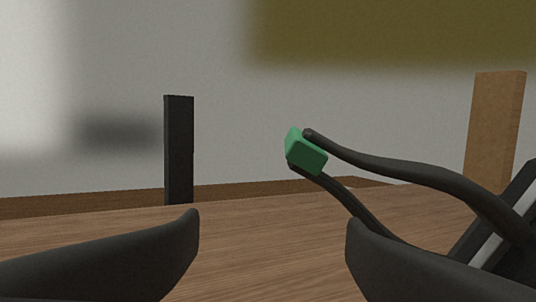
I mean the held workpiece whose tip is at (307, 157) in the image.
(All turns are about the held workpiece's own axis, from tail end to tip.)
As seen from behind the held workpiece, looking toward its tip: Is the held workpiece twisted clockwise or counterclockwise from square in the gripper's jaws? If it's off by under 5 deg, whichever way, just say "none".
none
